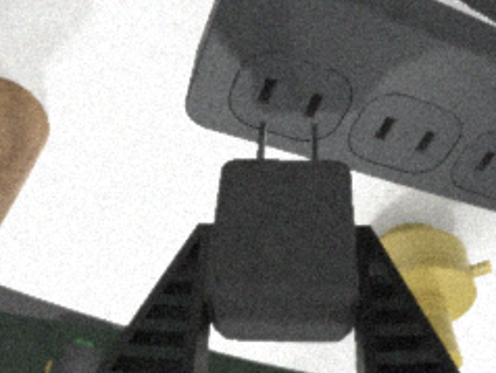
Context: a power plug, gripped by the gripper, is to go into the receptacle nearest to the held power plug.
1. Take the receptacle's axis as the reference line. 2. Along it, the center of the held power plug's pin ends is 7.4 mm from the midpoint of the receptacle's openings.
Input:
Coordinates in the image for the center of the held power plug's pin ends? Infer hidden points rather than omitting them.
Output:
[288, 130]
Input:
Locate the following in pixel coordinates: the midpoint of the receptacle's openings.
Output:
[290, 99]
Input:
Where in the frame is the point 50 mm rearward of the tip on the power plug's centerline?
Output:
[282, 308]
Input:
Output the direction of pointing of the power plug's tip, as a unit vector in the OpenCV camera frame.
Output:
[-0.01, -0.72, 0.70]
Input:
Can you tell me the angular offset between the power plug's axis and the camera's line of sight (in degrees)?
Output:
43°
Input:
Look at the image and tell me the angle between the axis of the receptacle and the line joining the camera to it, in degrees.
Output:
36°
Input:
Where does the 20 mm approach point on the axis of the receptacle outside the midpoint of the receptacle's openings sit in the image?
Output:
[291, 150]
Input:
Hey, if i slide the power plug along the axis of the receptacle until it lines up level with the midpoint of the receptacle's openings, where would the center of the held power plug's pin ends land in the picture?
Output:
[288, 112]
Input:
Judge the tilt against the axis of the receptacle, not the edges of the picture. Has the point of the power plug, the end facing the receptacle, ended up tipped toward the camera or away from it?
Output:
Toward the camera
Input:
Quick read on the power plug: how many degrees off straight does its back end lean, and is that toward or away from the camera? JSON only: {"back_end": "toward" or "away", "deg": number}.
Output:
{"back_end": "away", "deg": 4}
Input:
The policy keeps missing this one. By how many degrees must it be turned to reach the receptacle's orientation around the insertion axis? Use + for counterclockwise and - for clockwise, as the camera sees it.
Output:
-21°
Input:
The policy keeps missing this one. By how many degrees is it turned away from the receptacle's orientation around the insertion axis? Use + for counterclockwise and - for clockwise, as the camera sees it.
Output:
21°
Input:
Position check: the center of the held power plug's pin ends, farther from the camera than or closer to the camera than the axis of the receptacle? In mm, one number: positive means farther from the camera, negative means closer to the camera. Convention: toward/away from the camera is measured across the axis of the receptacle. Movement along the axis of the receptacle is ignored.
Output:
4.4
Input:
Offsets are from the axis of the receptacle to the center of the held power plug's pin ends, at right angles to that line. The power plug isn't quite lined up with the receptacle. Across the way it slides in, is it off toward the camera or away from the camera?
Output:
away
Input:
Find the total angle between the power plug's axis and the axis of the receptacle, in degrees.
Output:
5°
